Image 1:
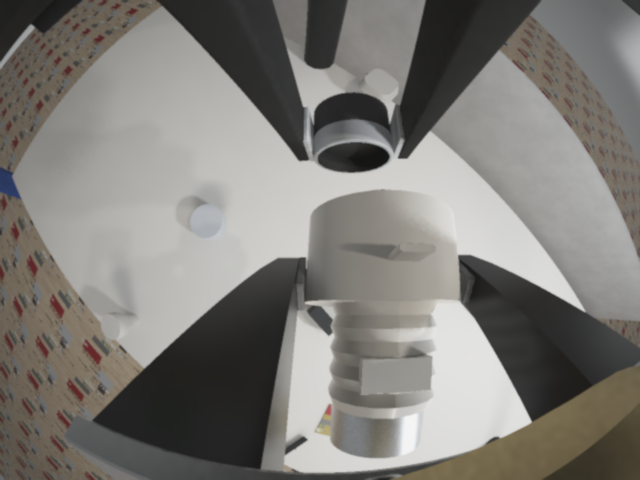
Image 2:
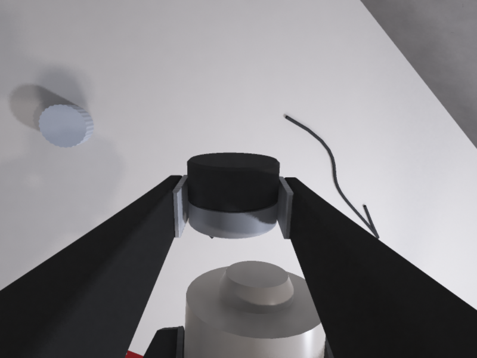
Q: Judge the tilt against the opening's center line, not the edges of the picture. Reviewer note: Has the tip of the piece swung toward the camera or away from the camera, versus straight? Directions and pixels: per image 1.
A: The tip has swung 9° away from the camera.
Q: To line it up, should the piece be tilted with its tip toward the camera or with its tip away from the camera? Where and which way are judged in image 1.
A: Tilt it 9° with its tip toward the camera.
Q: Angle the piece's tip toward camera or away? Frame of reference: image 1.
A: toward
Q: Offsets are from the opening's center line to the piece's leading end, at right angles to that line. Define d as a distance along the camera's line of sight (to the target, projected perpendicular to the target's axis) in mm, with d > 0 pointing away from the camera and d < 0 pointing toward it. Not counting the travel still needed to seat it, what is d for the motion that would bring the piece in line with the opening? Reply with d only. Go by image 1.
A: 3
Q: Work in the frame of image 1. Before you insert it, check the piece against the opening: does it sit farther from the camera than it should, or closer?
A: Closer
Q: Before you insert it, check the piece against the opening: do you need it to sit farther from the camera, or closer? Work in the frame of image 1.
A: Farther
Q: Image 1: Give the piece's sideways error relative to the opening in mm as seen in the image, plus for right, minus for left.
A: +10 mm
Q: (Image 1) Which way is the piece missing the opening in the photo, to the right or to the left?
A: It's missing it to the right.
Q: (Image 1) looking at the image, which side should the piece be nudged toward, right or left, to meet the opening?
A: left
